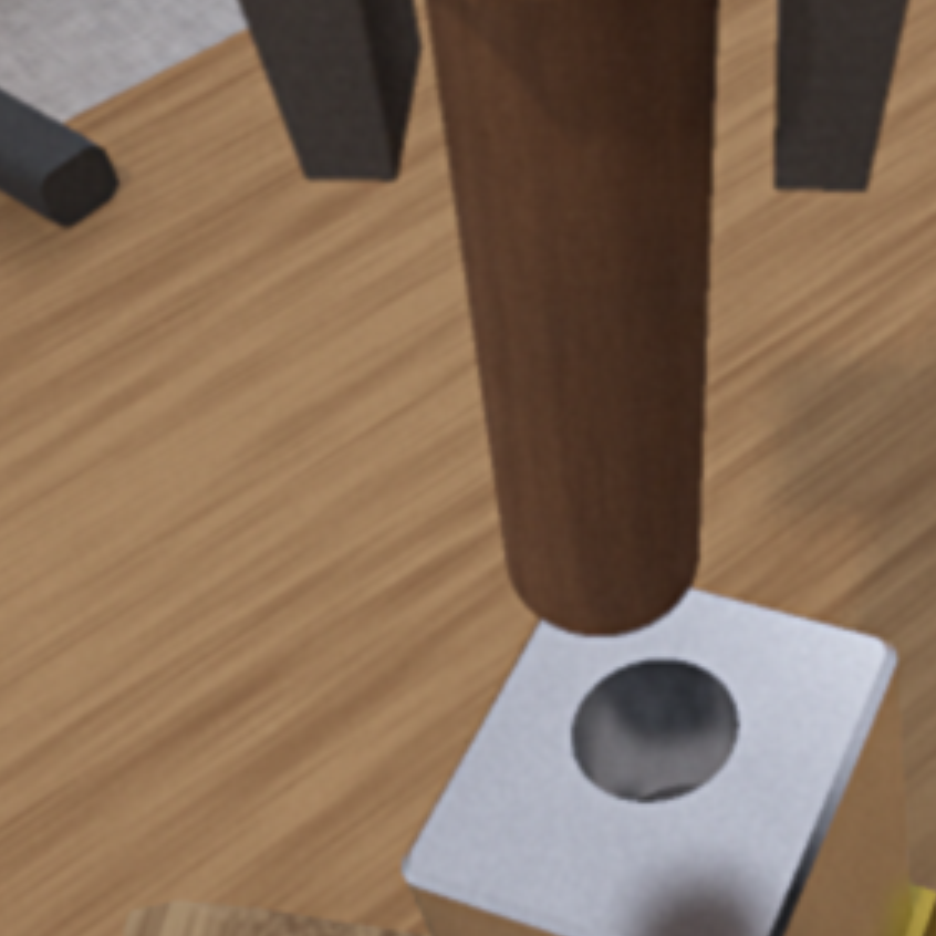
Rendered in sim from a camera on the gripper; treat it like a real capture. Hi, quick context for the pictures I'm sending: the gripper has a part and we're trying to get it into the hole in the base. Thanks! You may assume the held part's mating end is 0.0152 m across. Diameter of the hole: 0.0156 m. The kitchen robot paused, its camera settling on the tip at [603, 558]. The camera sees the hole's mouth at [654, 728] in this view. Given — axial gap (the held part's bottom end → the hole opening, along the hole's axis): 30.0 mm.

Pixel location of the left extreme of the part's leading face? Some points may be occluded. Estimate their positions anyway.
[524, 574]
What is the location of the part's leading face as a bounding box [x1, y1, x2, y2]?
[523, 489, 683, 630]
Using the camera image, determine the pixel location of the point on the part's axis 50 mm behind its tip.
[580, 125]
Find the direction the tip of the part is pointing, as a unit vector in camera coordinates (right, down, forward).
[-0.04, 0.55, 0.83]
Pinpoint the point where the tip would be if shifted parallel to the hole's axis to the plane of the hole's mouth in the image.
[653, 764]
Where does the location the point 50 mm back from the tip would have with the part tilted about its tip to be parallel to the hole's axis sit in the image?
[476, 32]
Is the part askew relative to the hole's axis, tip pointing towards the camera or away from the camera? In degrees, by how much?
away, 10.8°
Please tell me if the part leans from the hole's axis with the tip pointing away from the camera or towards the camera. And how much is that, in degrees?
away, 10.8°
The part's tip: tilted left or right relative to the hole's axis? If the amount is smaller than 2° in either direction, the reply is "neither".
left
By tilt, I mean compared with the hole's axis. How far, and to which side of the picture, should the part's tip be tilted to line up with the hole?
5.1° to the right
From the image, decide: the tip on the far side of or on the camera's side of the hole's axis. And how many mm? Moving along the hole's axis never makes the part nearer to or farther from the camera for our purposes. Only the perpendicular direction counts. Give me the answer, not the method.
camera's side, 4 mm
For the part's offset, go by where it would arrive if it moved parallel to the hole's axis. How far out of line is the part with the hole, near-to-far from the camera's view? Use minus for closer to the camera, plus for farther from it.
-4 mm
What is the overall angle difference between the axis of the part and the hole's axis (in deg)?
12.0°
